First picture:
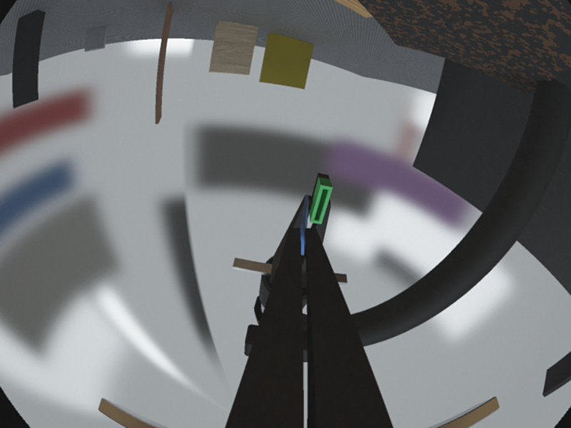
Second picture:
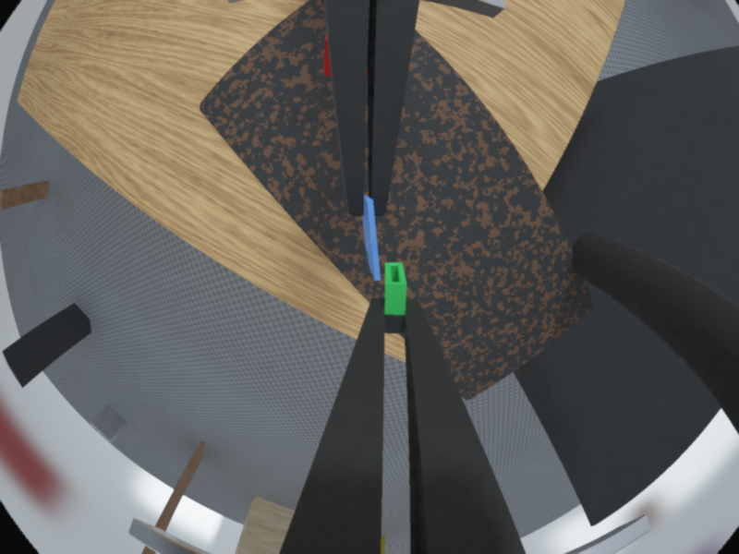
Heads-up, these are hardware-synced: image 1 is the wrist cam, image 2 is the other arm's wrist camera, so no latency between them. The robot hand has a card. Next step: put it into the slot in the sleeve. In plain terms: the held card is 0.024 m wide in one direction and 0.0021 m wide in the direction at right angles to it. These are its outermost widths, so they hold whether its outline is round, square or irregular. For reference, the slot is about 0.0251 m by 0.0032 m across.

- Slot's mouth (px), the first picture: [321, 205]
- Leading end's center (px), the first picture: [306, 209]
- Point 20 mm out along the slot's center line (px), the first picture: [324, 221]
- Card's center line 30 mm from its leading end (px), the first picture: [302, 238]
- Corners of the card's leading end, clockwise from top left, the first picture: [305, 194], [308, 194], [307, 223], [304, 223]
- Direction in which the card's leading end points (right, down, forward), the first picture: [0.13, -0.54, 0.83]
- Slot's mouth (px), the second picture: [394, 272]
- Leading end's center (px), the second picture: [373, 270]
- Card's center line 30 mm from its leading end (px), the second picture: [366, 201]
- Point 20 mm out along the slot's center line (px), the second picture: [395, 228]
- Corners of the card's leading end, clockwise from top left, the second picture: [367, 261], [371, 261], [380, 280], [375, 281]
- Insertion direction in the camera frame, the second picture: [-0.01, 0.96, 0.29]
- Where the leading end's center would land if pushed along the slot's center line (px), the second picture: [373, 274]
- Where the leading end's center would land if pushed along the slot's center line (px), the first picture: [306, 208]
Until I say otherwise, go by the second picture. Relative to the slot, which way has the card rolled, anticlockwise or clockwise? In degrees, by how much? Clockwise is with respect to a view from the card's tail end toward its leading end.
Anticlockwise, 11°
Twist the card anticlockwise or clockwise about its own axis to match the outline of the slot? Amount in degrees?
Clockwise, 11°
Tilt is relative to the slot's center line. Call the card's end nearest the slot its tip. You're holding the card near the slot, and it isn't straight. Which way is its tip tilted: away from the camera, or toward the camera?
away
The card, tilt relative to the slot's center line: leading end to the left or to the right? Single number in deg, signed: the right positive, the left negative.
5
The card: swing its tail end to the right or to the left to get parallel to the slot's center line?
Right
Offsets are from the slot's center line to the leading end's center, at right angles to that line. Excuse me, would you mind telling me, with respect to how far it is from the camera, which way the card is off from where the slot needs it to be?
Too near the camera
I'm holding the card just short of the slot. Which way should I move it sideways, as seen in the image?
Right.
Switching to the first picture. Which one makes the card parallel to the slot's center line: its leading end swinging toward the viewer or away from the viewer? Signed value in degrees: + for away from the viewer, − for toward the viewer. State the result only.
2
